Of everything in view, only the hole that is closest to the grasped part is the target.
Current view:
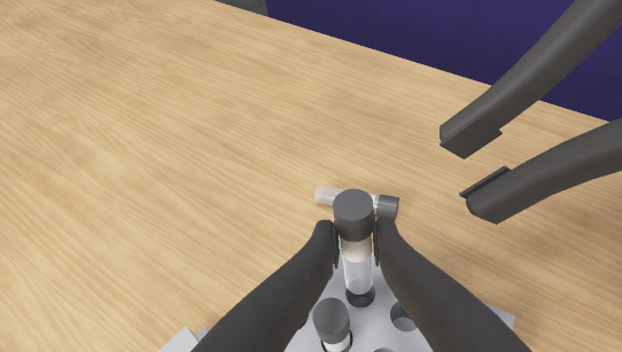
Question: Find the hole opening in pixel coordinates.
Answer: (360, 292)
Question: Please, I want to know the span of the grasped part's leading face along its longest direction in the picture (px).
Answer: 24
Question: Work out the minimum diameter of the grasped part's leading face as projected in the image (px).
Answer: 23
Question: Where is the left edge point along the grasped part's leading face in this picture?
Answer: (347, 283)
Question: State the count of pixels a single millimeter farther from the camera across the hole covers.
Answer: 2.3
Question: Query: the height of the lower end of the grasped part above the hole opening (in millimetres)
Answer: 19.6
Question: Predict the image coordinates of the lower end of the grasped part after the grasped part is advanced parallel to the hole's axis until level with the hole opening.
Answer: (361, 301)
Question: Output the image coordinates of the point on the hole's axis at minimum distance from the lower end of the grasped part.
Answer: (358, 273)
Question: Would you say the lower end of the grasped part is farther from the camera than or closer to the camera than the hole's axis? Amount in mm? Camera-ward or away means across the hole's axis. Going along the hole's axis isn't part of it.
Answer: 3.9 mm closer
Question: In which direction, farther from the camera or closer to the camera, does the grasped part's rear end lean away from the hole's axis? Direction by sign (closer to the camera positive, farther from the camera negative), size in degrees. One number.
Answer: -5.5
